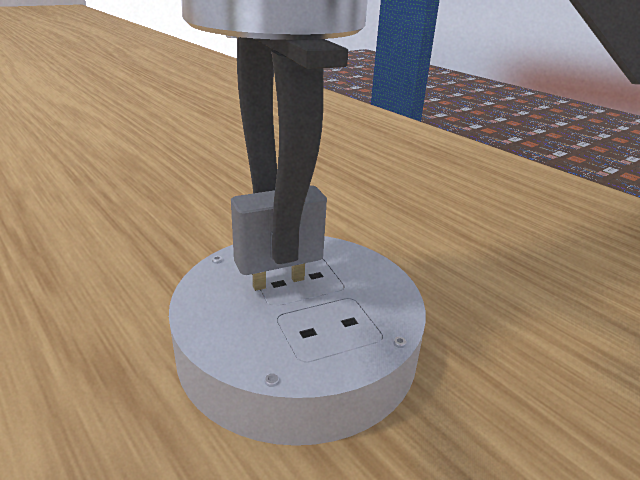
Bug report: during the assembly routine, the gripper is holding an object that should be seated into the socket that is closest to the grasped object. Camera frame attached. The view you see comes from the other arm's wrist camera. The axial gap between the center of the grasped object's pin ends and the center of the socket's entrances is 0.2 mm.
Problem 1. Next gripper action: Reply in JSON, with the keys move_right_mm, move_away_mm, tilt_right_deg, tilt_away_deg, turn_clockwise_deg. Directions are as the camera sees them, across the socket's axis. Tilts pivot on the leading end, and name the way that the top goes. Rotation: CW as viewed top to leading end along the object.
{"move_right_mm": 10.2, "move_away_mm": 4.2, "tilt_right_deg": 0, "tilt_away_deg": 1, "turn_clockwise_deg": 0}
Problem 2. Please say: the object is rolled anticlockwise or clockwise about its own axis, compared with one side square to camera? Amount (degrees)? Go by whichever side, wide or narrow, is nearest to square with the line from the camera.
anticlockwise, 20°
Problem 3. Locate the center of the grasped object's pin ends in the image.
(278, 283)
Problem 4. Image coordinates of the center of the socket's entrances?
(297, 279)
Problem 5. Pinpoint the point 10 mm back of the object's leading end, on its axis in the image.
(279, 268)
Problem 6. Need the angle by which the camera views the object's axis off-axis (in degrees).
53°
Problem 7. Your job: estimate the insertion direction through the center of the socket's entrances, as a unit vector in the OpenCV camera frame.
[-0.04, 0.85, 0.52]
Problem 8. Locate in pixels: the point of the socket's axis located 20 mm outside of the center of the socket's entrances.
(298, 249)
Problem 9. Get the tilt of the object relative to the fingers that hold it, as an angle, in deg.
1°
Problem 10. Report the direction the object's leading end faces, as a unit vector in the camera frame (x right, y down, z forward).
[-0.05, 0.85, 0.53]
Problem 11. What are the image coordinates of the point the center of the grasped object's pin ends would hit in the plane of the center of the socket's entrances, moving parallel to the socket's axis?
(278, 284)
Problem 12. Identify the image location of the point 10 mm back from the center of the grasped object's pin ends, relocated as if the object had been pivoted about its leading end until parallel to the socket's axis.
(278, 268)
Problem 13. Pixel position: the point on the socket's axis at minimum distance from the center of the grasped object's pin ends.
(297, 279)
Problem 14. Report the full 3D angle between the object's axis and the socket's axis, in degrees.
1°
